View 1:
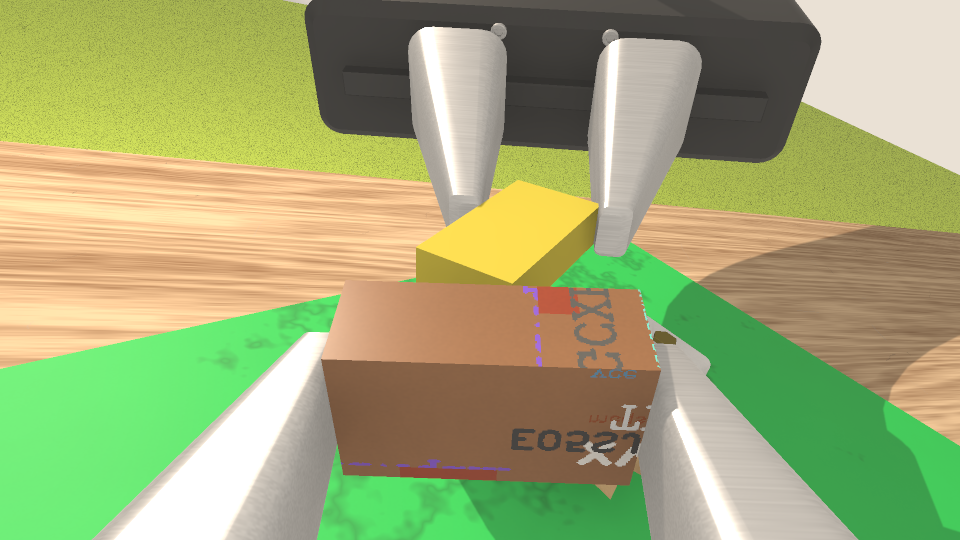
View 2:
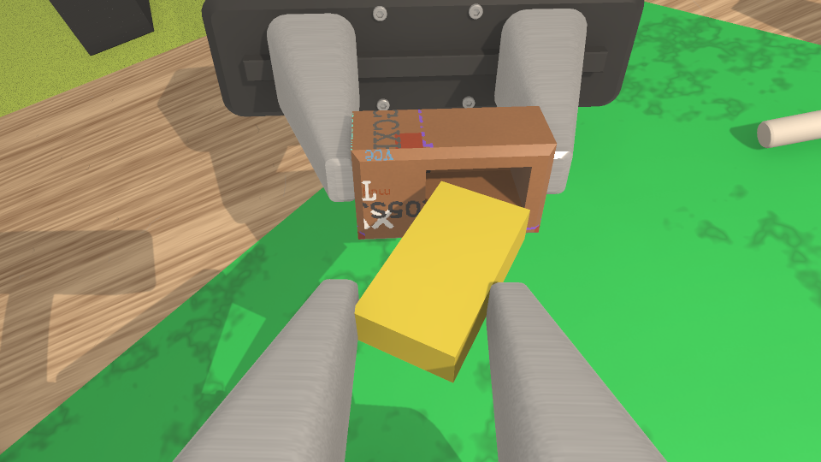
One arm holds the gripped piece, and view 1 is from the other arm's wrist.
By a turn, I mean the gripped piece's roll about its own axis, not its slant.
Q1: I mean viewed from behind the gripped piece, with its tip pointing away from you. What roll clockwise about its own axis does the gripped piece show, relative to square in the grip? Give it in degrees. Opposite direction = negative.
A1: -1

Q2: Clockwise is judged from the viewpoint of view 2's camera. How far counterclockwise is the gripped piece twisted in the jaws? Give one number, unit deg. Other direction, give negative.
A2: 1

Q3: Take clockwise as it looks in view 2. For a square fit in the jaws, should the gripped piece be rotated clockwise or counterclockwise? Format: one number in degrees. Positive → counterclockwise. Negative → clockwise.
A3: -1
